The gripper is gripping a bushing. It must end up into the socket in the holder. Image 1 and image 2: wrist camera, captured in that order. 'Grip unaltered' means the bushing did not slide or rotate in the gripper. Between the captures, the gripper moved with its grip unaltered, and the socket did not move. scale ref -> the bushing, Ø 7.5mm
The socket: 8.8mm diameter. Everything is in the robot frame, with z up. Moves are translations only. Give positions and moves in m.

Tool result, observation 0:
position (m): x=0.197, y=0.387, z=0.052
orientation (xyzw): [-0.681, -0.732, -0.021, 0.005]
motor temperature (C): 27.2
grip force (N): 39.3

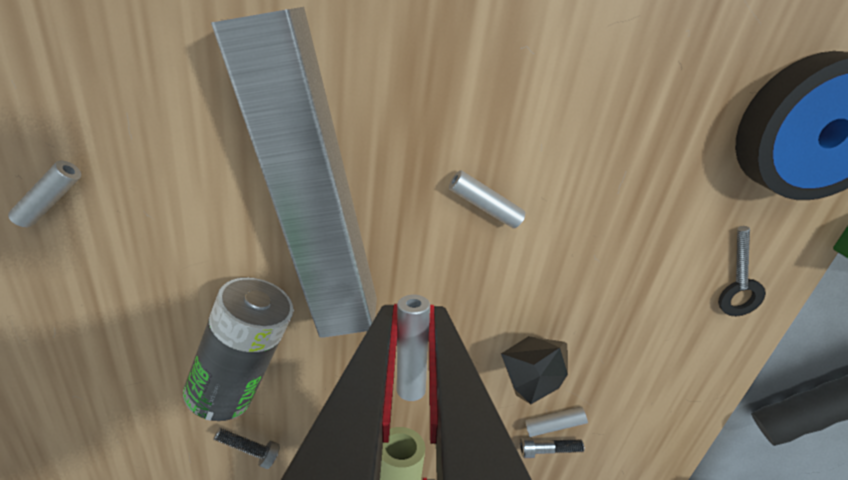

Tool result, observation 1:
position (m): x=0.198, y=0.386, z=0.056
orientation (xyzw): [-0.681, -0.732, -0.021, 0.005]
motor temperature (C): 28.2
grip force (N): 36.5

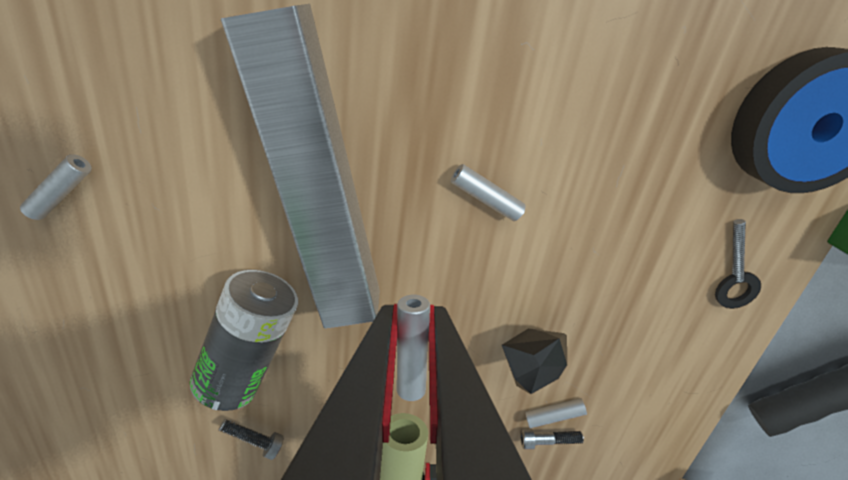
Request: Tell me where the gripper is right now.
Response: x=0.198, y=0.386, z=0.056
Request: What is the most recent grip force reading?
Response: 36.5 N
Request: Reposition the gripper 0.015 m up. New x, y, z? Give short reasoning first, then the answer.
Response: Now at x=0.198, y=0.386, z=0.056
Move by x=0.000, y=0.000, z=0.015
x: 0.198 + 0.000 = 0.198
y: 0.386 + 0.000 = 0.386
z: 0.056 + 0.015 = 0.071
Answer: x=0.198, y=0.386, z=0.071
